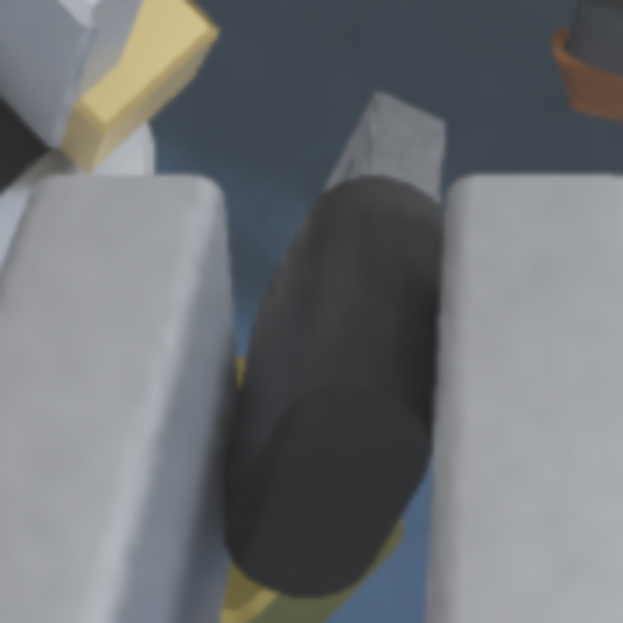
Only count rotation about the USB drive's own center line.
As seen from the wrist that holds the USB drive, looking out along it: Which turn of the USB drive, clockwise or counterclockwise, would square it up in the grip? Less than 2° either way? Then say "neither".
counterclockwise
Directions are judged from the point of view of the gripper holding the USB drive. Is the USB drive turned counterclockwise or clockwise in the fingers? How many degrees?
27° clockwise
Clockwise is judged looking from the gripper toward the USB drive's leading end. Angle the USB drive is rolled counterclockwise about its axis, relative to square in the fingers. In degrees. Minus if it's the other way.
-27
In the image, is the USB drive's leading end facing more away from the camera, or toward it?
away
